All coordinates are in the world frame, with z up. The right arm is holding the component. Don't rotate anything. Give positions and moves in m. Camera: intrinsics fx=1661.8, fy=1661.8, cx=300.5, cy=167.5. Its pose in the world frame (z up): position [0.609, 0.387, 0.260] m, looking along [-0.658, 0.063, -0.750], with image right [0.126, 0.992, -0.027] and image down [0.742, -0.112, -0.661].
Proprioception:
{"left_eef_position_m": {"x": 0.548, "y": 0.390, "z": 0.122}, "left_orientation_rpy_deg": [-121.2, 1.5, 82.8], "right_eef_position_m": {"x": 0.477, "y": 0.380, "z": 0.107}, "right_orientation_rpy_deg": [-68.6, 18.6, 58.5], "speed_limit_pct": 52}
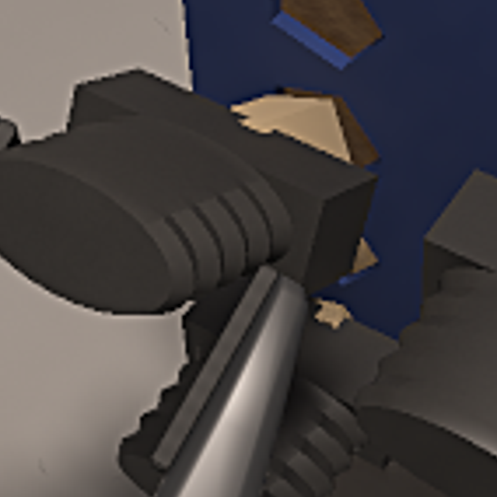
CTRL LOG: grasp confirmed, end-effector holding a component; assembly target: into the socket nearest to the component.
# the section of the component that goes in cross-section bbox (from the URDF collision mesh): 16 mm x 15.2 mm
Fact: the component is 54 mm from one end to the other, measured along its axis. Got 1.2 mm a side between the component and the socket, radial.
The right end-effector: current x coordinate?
0.477 m
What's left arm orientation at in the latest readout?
[-121.2, 1.5, 82.8]
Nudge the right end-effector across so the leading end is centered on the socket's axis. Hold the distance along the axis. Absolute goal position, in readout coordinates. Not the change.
{"x": 0.477, "y": 0.380, "z": 0.105}
